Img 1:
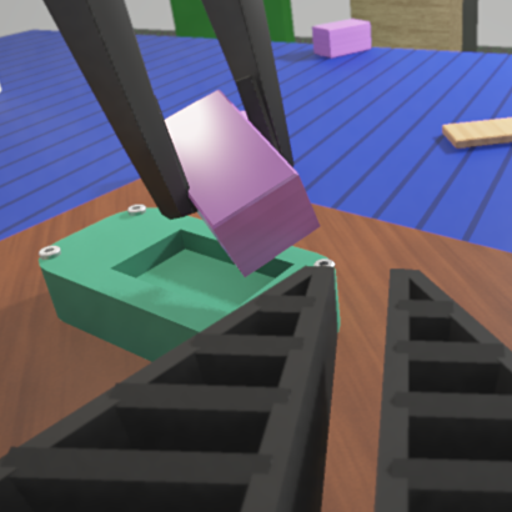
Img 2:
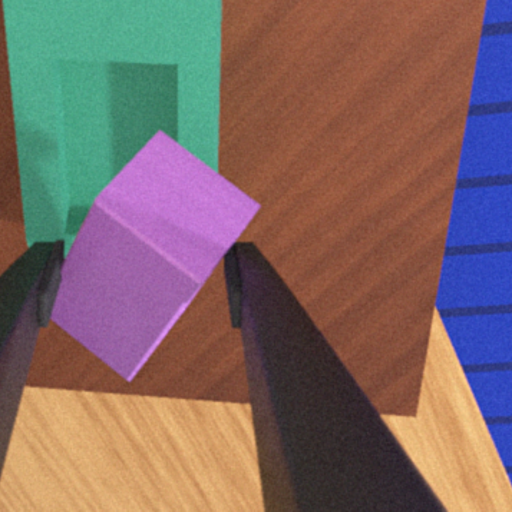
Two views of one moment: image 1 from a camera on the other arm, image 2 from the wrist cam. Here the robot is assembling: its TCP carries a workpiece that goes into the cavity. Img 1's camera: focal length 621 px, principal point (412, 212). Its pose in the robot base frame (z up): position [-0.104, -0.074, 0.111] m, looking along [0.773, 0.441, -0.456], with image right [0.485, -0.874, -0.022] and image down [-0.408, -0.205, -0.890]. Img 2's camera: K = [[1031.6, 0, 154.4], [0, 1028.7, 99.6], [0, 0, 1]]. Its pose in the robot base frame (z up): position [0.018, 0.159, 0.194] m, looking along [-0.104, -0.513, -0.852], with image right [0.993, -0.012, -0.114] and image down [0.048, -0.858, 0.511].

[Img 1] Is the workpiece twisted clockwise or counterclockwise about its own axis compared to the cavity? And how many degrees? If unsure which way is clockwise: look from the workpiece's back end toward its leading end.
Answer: 24.8° clockwise
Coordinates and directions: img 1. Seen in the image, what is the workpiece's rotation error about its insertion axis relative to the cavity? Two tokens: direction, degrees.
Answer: clockwise 24.8
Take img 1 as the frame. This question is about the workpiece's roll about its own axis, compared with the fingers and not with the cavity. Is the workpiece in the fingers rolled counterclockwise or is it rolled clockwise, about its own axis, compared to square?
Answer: Clockwise
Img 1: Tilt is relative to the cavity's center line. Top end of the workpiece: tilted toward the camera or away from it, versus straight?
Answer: Toward
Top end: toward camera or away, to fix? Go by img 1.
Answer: away
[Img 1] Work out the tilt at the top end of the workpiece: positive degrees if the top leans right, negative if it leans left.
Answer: -14.3°
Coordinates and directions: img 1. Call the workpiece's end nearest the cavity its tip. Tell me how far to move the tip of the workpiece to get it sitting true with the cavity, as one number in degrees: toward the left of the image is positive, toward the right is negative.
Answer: 14.3°
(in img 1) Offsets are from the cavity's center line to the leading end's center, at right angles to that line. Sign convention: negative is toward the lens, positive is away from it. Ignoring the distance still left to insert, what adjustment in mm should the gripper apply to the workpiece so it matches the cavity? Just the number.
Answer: -4
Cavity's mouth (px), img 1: (202, 266)
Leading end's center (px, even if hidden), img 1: (245, 205)
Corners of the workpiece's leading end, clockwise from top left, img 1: (180, 185), (245, 146), (318, 227), (246, 276)
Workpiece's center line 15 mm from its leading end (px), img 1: (225, 168)
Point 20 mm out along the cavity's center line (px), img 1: (188, 197)
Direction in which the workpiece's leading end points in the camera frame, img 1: [0.13, 0.60, 0.79]
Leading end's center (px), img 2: (174, 224)
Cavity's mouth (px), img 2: (117, 154)
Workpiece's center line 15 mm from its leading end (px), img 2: (131, 275)
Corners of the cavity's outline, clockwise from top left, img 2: (51, 59), (177, 64), (178, 241), (64, 234)
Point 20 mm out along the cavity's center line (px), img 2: (102, 215)
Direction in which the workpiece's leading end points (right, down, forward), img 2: [0.53, -0.54, 0.66]
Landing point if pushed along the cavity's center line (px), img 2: (180, 183)
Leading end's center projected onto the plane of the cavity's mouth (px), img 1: (253, 249)
